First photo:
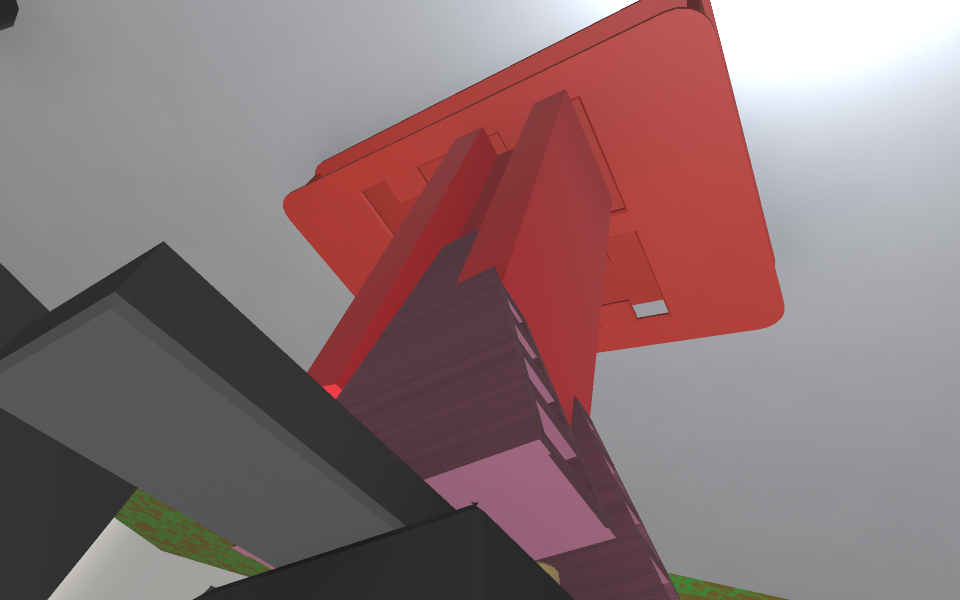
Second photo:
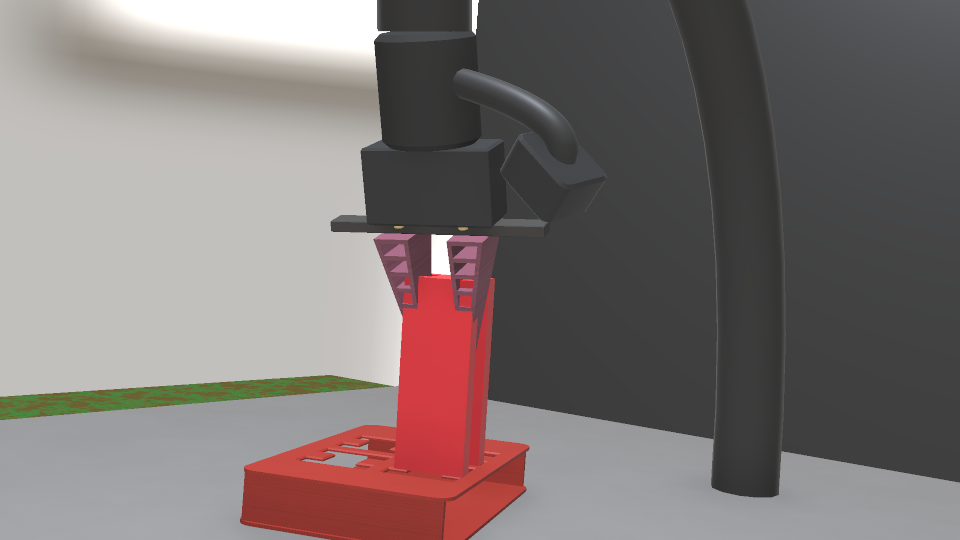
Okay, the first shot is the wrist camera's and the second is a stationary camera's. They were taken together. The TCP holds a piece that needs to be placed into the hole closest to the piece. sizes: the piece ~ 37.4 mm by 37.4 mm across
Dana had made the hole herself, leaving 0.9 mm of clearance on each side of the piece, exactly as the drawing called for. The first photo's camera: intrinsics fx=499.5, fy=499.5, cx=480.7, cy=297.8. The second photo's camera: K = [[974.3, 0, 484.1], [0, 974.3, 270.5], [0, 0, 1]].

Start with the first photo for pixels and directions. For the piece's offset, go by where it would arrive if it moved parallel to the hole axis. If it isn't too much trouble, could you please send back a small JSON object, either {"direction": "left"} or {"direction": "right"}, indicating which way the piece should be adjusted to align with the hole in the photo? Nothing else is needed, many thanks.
{"direction": "right"}
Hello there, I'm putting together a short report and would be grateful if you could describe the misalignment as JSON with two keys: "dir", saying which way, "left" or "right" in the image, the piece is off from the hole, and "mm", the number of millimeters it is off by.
{"dir": "left", "mm": 4}
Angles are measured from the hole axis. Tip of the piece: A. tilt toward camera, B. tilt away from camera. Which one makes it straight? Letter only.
A
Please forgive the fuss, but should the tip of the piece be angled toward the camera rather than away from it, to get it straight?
Yes
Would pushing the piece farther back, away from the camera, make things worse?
No
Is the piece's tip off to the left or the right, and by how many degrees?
The left, 2°
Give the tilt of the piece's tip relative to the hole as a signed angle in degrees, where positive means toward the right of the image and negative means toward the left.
-2°
